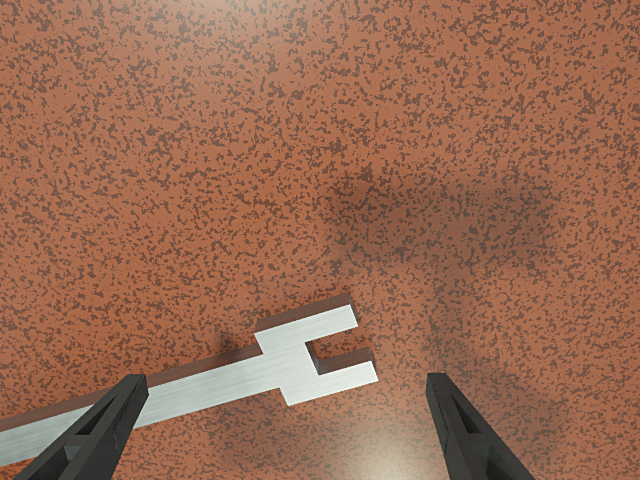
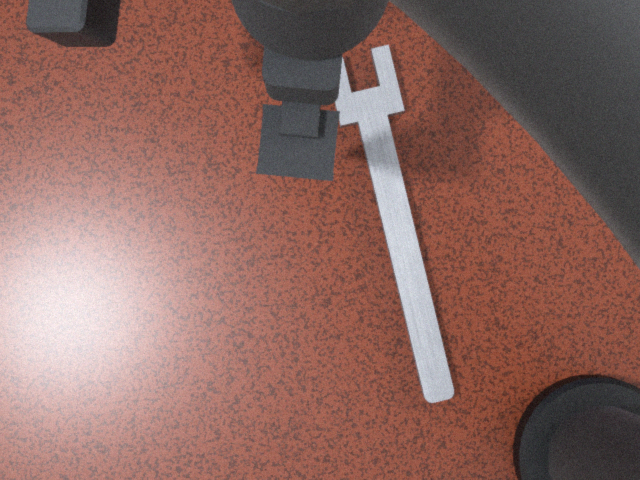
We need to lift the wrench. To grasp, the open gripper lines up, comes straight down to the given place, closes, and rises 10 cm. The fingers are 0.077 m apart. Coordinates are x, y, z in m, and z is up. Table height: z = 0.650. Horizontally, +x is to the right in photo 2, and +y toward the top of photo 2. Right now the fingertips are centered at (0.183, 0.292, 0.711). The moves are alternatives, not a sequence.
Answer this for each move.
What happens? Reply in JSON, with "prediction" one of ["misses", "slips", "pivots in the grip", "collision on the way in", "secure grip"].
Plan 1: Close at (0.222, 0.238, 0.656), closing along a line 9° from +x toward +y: {"prediction": "secure grip"}
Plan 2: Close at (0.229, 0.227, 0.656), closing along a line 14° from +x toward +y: {"prediction": "secure grip"}
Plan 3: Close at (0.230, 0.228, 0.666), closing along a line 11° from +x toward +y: {"prediction": "misses"}
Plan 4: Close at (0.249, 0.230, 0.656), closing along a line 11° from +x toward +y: {"prediction": "secure grip"}
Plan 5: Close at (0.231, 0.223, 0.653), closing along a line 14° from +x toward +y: {"prediction": "secure grip"}
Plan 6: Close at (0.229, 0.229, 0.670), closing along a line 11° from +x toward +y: {"prediction": "misses"}
